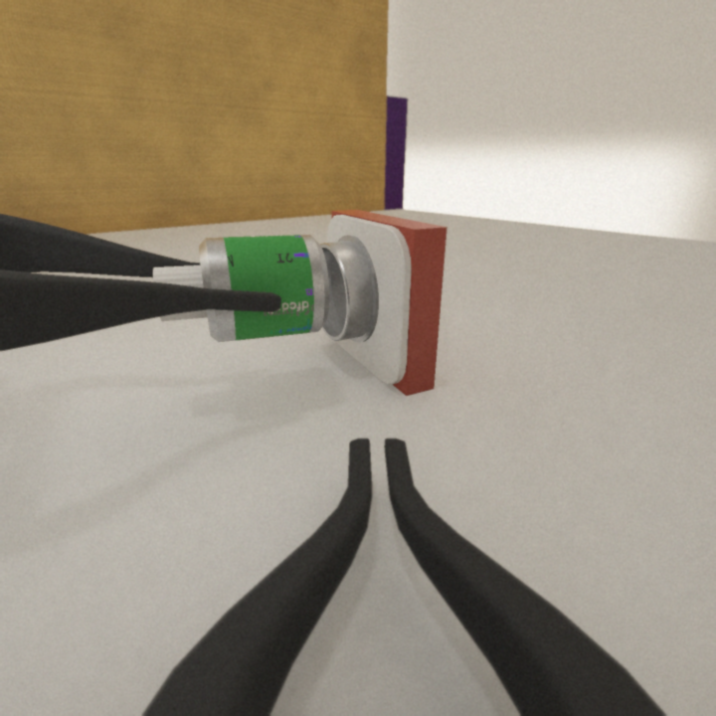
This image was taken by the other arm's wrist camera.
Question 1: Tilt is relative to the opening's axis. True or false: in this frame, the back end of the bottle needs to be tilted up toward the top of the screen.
False
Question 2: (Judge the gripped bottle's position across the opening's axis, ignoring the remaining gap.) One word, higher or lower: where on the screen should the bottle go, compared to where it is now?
lower
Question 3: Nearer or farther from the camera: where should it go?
farther
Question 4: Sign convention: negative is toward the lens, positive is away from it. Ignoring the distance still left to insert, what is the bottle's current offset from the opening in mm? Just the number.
-18
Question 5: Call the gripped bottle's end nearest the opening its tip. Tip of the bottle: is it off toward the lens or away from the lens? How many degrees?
Toward the lens, 6.6°
